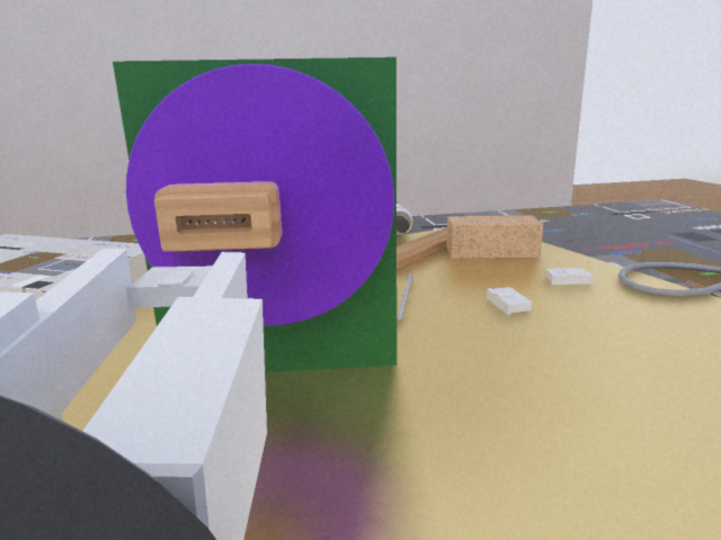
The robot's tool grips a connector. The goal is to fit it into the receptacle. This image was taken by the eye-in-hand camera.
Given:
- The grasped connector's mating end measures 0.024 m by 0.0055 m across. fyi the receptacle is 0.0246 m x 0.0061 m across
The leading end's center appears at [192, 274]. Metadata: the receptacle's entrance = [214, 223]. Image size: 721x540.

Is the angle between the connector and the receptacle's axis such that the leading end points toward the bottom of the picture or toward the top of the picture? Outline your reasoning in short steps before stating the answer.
Leading end at [192, 274]
10 mm back along its center line: [179, 289]
If it were straight, that would be at [183, 286]
The difference has a component of 2.7 px toward the bottom of the picture
At about 3.39 px/mm, that's 2.7 / 3.39 = 0.8 mm
Its tail end leans asin(0.8 / 10) = 5° that way, so its leading end points toward the top of the picture
Answer: up
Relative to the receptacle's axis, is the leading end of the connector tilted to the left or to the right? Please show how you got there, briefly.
Leading end at [192, 274]
10 mm back along its center line: [179, 289]
If it were straight, that would be at [183, 286]
The difference has a component of 4.4 px to the left
At about 3.68 px/mm, that's 4.4 / 3.68 = 1.2 mm
Its tail end leans asin(1.2 / 10) = 7° that way, so its leading end points to the right
Answer: right
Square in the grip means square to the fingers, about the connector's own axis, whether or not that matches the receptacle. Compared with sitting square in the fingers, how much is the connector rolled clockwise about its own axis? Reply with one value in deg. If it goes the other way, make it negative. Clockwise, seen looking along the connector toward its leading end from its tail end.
-5
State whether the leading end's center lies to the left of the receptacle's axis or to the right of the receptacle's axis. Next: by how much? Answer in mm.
left, 2.3 mm
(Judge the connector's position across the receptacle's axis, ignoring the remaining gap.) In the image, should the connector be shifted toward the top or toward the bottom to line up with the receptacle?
Toward the top
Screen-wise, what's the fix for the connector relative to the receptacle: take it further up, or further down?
Take it further up on the screen.
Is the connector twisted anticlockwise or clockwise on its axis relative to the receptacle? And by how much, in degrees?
anticlockwise, 1°
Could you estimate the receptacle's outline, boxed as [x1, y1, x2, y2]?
[174, 213, 252, 234]
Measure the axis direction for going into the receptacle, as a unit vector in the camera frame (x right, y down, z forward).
[-0.07, -0.31, 0.95]
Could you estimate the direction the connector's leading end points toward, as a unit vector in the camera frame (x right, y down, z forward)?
[0.05, -0.38, 0.92]
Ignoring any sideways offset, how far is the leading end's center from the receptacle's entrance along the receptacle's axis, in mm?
21.7 mm
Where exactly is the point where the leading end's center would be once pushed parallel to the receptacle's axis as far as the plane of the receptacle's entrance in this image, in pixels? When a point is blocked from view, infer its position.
[209, 253]
